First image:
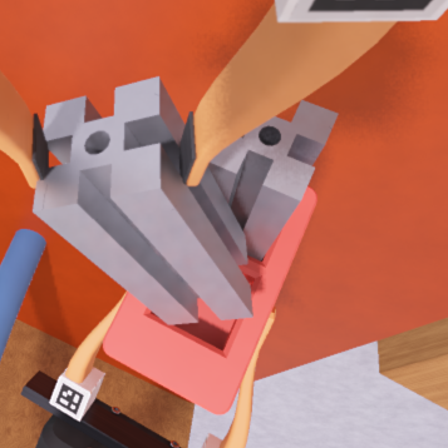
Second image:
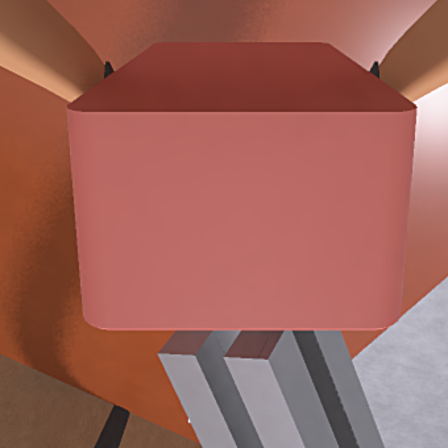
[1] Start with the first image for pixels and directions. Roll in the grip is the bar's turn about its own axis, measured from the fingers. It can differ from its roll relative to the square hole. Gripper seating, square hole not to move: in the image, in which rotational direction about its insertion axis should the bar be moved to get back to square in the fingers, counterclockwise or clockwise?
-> Counterclockwise
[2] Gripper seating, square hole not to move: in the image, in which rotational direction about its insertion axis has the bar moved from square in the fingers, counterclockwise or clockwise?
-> Clockwise
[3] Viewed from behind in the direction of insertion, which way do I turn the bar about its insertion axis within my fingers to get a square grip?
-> Anticlockwise
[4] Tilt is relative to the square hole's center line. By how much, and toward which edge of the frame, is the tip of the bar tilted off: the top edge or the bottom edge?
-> 10° toward the bottom edge
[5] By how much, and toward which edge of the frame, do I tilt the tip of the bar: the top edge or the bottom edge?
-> 10° toward the top edge
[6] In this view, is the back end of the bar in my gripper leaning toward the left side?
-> Yes
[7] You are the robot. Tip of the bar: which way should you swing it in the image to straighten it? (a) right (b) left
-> b
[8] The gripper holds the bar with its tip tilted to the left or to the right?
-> The tip is tilted to the right.
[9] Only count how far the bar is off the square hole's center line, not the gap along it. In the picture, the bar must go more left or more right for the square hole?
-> More left
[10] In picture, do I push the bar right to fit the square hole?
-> No
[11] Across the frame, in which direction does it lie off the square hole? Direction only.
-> right
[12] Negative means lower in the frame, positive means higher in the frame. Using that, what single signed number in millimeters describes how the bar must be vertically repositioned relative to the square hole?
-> -2.1 mm
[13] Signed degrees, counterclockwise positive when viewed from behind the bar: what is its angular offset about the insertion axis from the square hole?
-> +29
